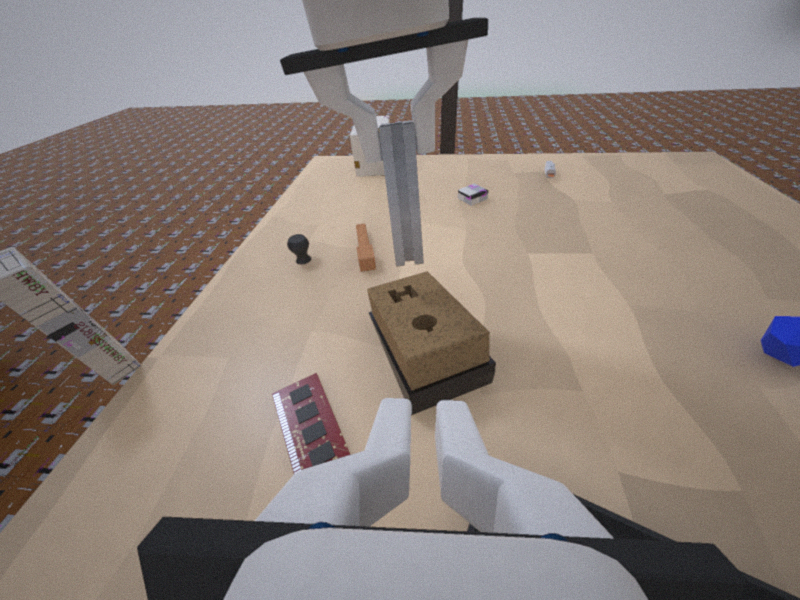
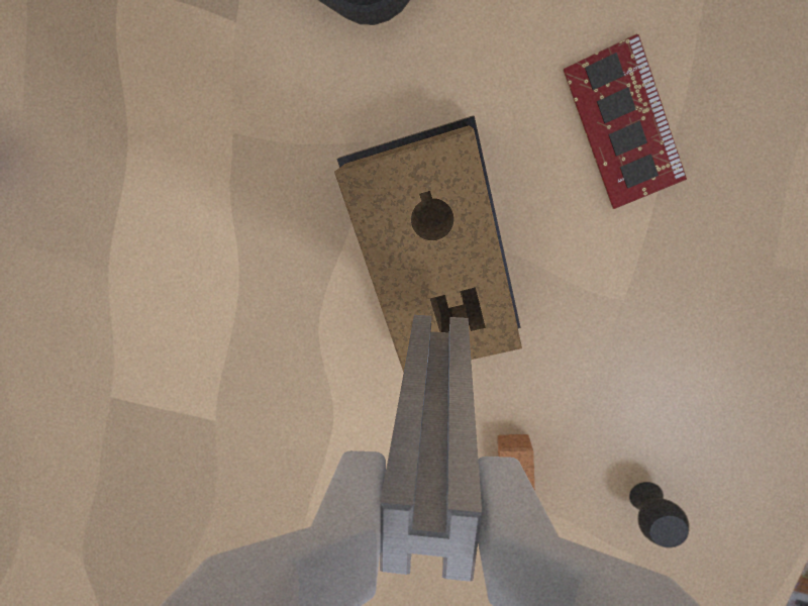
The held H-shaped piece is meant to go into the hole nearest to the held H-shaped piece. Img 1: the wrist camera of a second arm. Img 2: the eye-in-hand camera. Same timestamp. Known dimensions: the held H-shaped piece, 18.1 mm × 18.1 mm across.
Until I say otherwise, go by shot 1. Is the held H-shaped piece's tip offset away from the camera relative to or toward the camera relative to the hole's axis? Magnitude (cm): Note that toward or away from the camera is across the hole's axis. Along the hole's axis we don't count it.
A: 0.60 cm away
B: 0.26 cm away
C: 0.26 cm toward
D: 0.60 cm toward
C
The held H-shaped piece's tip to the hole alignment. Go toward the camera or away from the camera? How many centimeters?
away, 0.26 cm
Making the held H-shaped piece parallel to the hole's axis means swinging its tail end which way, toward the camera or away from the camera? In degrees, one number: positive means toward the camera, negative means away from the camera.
0
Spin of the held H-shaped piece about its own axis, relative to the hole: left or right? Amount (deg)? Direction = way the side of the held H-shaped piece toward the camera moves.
left, 18°
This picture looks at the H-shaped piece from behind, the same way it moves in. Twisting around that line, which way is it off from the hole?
Clockwise.
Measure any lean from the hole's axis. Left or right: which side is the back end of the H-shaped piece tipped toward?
Right
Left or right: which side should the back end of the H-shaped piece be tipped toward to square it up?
Left
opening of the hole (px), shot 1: (403, 293)
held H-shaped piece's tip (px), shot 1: (409, 259)
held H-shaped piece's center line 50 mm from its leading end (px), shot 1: (401, 182)
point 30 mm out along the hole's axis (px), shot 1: (397, 255)
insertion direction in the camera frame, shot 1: [0.13, 0.84, 0.52]
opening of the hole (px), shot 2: (458, 313)
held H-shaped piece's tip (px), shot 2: (439, 339)
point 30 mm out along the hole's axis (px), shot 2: (462, 350)
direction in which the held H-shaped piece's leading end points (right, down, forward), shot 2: [0.10, -0.40, 0.91]
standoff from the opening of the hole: 2.69 cm
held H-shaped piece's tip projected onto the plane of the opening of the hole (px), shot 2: (438, 307)
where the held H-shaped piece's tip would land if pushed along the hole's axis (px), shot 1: (413, 293)
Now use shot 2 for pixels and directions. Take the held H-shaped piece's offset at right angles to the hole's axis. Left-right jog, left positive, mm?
-7.4 mm
